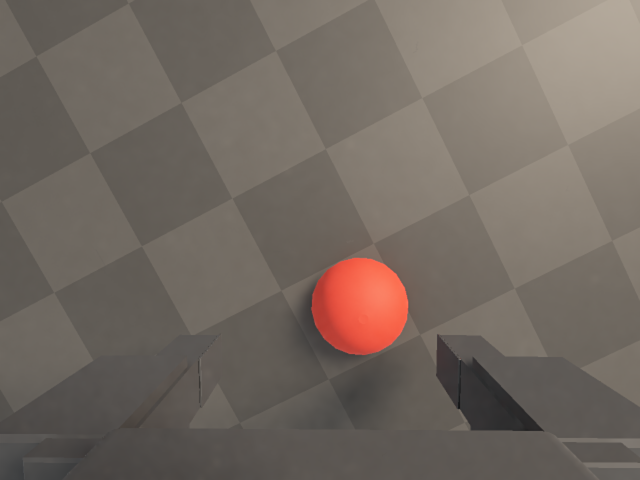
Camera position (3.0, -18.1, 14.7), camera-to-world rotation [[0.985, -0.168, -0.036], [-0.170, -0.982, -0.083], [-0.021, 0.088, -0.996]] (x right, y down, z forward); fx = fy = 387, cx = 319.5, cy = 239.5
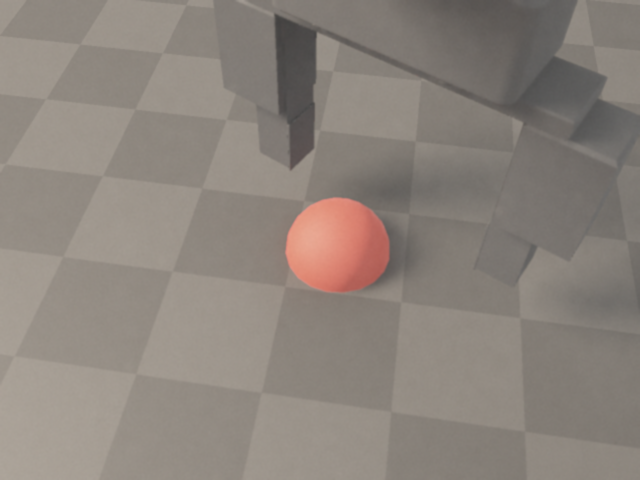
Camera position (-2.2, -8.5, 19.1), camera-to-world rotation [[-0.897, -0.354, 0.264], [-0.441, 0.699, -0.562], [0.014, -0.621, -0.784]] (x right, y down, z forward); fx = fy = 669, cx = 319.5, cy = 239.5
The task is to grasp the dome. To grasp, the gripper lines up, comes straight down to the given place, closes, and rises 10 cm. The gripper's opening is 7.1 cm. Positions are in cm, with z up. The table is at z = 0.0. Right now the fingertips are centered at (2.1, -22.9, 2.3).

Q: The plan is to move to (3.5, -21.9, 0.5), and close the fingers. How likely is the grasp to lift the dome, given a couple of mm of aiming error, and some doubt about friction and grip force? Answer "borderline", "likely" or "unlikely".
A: likely

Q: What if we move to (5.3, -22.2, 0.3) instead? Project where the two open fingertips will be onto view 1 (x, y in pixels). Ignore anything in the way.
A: (313, 302) and (503, 302)

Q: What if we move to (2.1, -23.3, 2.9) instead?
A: (219, 374) and (443, 374)

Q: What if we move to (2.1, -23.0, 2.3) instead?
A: (222, 354) and (436, 355)

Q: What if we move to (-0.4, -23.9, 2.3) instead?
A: (154, 393) and (364, 394)
